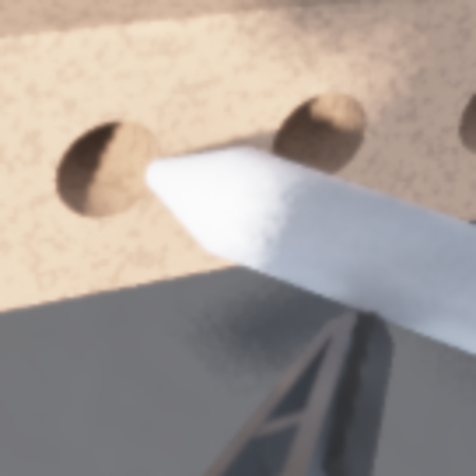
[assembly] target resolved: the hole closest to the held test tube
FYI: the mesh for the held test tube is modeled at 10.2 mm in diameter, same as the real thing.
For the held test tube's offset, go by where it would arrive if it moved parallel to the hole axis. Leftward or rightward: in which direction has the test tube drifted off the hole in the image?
Rightward
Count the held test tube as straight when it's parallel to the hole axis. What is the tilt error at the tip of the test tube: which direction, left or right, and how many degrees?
Left, 28°
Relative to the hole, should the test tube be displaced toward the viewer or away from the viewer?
Toward the viewer
